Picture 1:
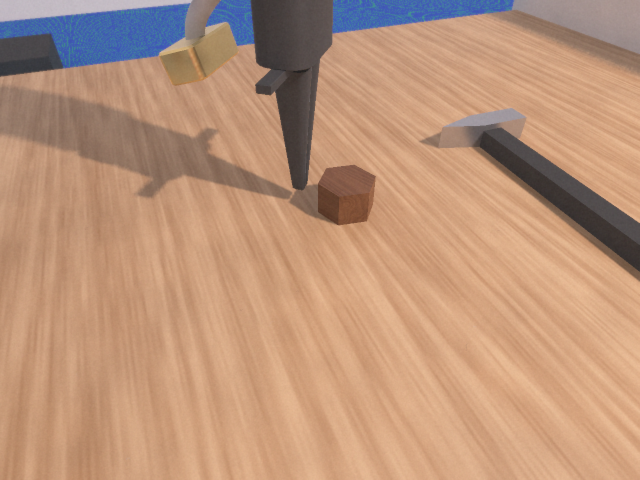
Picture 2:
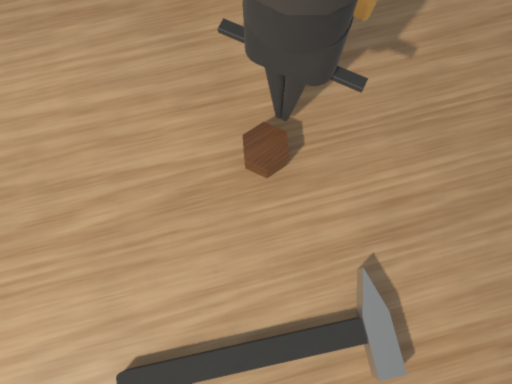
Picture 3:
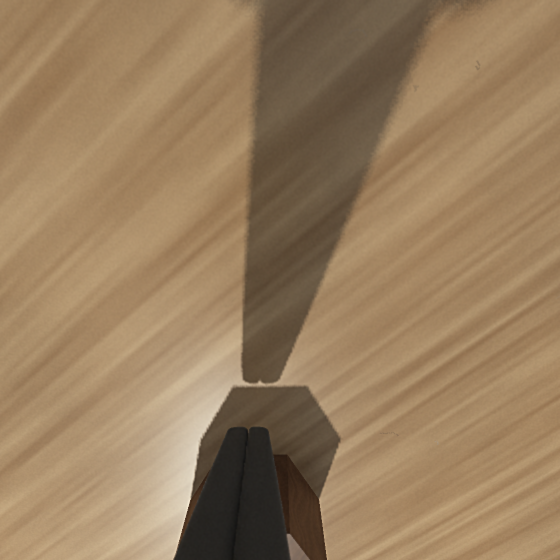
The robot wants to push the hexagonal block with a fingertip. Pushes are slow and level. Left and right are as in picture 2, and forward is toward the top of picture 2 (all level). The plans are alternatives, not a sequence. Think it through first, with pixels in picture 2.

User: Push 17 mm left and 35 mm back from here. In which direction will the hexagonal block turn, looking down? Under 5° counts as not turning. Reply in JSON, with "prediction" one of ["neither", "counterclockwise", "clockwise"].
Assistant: Center of mass: (265, 150)
Path: (282, 115) to (265, 150)
The line of the push goes through the center of mass.
That leaves almost no lever to turn it.
Answer: {"prediction": "neither"}

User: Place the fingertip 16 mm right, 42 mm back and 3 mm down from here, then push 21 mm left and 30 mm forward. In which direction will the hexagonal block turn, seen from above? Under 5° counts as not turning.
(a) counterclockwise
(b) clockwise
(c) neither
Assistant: Center of mass: (265, 150)
Path: (299, 158) to (277, 128)
Looking along the push, its line passes 23 mm right of the center of mass.
Pushing on the right turns it counterclockwise.
Answer: a

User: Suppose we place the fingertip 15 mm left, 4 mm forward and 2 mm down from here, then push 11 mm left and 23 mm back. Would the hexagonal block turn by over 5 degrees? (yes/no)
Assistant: Center of mass: (265, 150)
Path: (266, 112) to (255, 135)
Looking along the push, its line passes 15 mm right of the center of mass.
Pushing on the right turns it counterclockwise.
Answer: yes

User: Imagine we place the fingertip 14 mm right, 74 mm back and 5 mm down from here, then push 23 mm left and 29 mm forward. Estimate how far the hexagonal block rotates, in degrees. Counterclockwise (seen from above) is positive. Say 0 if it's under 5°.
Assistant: Center of mass: (265, 150)
Path: (298, 191) to (272, 161)
The line of the push goes through the center of mass.
That leaves almost no lever to turn it.
Answer: 0

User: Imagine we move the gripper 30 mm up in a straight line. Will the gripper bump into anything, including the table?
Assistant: Path of the gripper's tip: (282, 115) to (284, 101)
Height above the table: 13 mm to 43 mm
Nothing is in the way.
Answer: No.

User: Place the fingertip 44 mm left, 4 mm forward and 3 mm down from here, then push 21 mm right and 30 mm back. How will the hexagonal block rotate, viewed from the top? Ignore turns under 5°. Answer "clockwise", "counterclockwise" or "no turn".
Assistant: Center of mass: (265, 150)
Path: (236, 113) to (258, 143)
The line of the push goes through the center of mass.
That leaves almost no lever to turn it.
Answer: no turn
